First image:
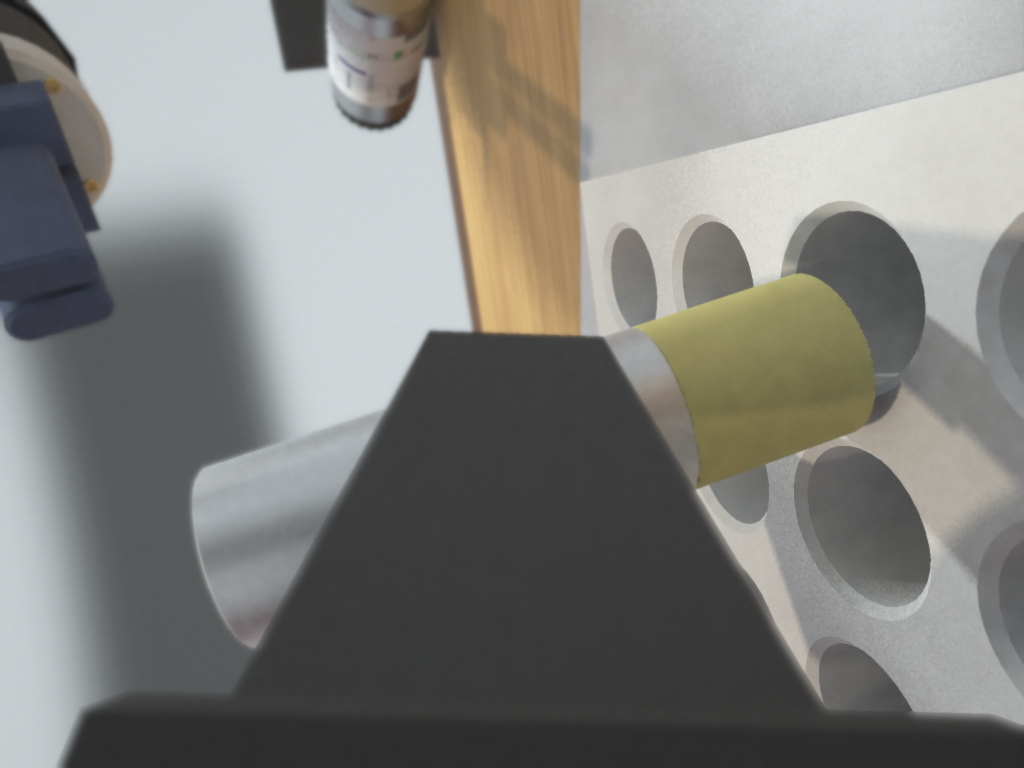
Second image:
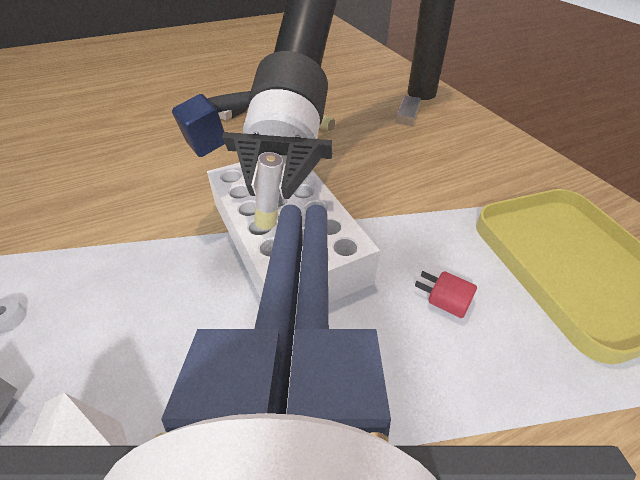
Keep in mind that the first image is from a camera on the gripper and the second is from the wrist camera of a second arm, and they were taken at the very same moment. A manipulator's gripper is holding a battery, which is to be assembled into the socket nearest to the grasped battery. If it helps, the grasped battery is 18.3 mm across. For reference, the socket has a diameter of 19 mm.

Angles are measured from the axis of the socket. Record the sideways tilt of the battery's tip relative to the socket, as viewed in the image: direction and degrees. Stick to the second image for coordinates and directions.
Left, 9°

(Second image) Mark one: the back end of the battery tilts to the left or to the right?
right

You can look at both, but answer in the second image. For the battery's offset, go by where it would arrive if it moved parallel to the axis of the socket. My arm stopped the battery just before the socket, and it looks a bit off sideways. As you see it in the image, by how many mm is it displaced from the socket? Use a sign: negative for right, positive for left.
-5.1 mm

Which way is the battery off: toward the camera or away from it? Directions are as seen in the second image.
Away from the camera, 0.9 mm.

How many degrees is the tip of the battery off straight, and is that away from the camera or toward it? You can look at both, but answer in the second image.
3°, away from the camera
